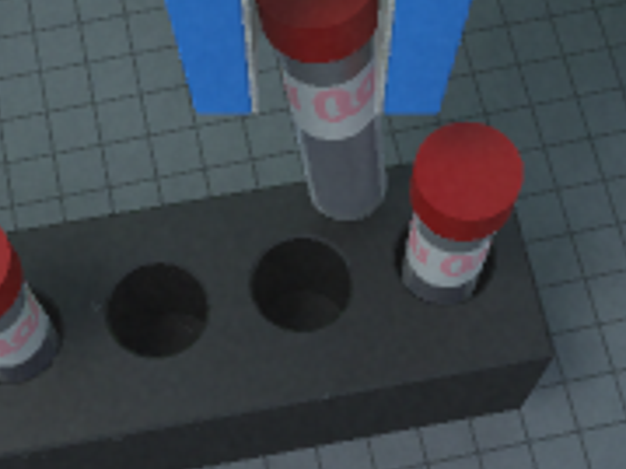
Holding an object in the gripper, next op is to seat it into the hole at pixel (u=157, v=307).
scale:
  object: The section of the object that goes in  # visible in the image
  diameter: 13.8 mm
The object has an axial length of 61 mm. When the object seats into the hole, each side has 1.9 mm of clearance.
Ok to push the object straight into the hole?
Not yet. Swing the object's top 6° right, pivoting on its tip. Shift the object 36.0 mm left and 16.4 mm closer to the camera. Then slide it straight in.
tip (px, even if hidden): [347, 187]
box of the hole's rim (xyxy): [107, 261, 207, 355]
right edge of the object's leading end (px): [382, 182]
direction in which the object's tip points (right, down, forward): [0.10, 0.32, 0.94]
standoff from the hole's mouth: 5.0 mm
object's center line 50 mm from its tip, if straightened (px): [358, 28]
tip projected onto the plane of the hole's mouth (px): [347, 200]
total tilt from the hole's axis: 6°
